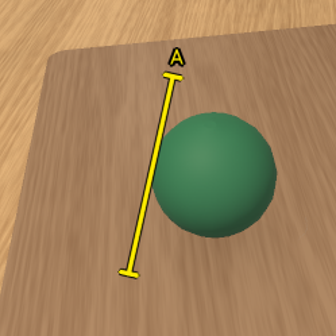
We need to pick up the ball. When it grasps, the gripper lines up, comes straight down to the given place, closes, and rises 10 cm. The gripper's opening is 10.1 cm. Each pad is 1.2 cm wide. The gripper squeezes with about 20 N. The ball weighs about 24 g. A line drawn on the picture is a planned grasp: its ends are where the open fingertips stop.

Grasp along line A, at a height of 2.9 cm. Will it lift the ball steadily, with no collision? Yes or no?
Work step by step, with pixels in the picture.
Open fingertips: [128, 273] and [172, 76]
Way in: clear.
The fingers overlap it by 0.9 cm from their tips.
They meet a corner or a slope.
That's too steep for friction to hold.
Answer: No
